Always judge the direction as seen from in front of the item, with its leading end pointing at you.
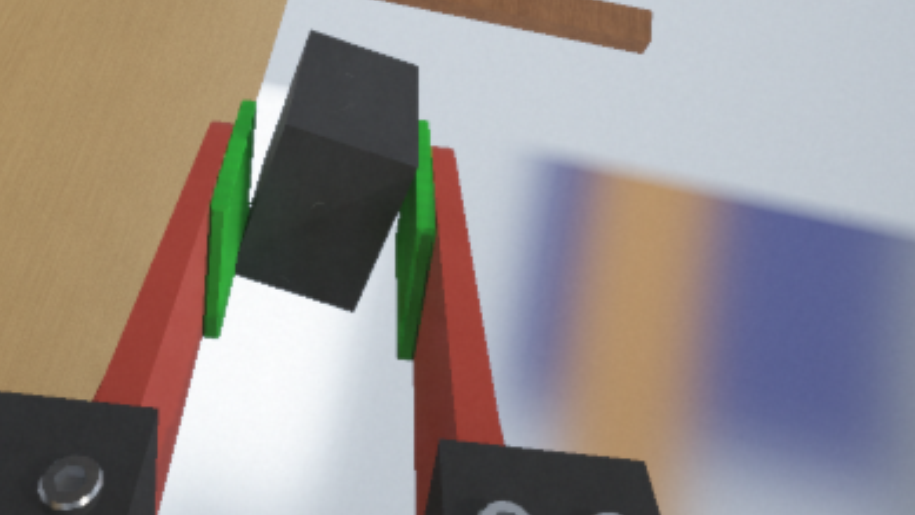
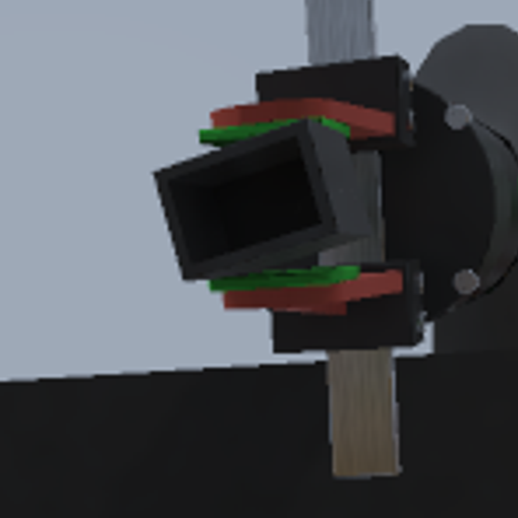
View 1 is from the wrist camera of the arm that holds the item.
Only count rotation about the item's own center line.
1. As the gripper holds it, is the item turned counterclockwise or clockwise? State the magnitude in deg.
Counterclockwise, 13°
